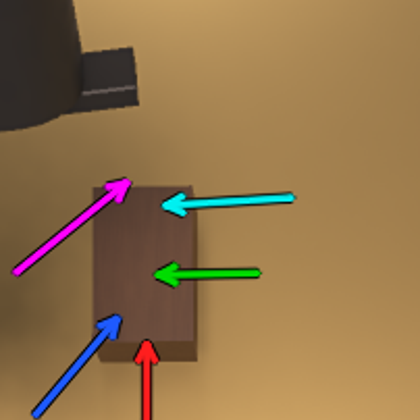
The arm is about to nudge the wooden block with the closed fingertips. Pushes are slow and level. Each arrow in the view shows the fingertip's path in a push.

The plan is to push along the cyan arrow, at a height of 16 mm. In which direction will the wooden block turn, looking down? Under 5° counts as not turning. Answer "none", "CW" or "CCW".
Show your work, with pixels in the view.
The push goes from [291, 197] to [166, 205].
In the view, it goes mostly left.
The center of mass is at [146, 275].
The push's line passes above the center of mass.
Pushing left, above the center of mass, turns it counterclockwise.
Answer: CCW
